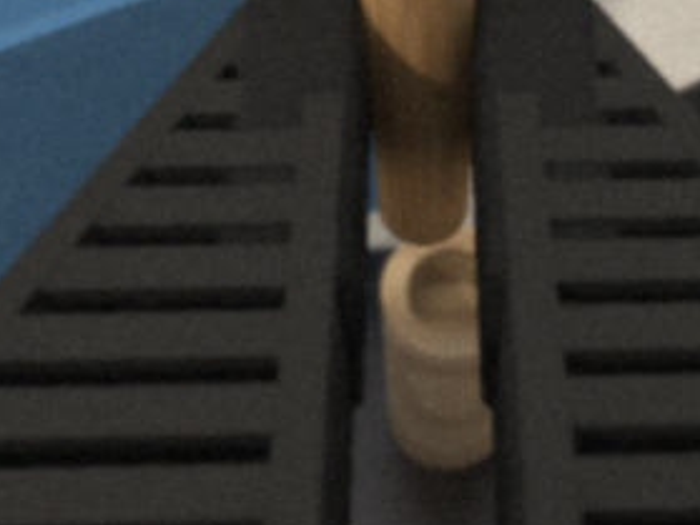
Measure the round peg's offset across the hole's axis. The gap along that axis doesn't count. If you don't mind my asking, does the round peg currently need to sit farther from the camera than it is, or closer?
farther
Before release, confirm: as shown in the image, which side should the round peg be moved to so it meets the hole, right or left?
Right
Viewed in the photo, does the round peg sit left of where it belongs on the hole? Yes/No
Yes
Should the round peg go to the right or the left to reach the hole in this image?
The right
